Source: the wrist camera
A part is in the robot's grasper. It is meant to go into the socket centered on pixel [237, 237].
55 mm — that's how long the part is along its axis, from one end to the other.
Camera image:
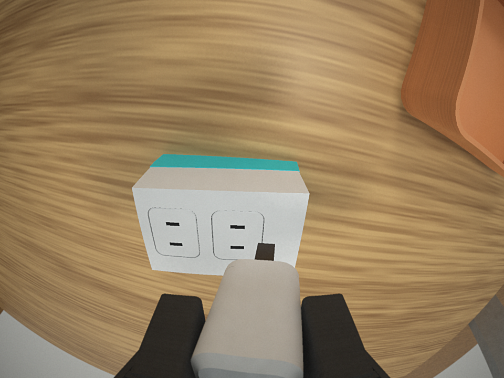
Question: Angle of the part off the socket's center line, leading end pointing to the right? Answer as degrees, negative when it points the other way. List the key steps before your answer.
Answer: Leading end at (265, 258)
30 mm back along its center line: (257, 316)
If it were straight, that would be at (271, 327)
The difference has a component of 14.8 px to the left
At about 3.54 px/mm, that's 14.8 / 3.54 = 4.2 mm
Its rear end leans asin(4.2 / 30) = 8° that way, so its leading end points to the right
So: 8
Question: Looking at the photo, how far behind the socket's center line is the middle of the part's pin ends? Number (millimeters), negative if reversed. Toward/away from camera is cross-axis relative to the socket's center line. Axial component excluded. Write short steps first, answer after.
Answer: Leading end at (265, 258), socket at (237, 237)
Gap along the axis ≈ 24.7 mm
Pushed straight in, it lands at (262, 221)
Its miss has a component of 15.4 px toward the viewer
Scale that way ≈ 1.69 px/mm
Offset = 15.4 / 1.69 = 9.1 mm
So: -9.1
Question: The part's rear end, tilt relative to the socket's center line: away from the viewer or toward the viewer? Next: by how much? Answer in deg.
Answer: 10° toward
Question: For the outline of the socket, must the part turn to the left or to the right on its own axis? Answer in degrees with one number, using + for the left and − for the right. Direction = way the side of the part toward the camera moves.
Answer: -2
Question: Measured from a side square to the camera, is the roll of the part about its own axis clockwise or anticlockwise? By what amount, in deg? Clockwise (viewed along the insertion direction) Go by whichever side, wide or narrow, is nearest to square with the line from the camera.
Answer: 4° anticlockwise
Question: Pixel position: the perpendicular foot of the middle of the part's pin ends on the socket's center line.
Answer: (235, 275)
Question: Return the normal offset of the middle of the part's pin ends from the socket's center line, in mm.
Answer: 15.0
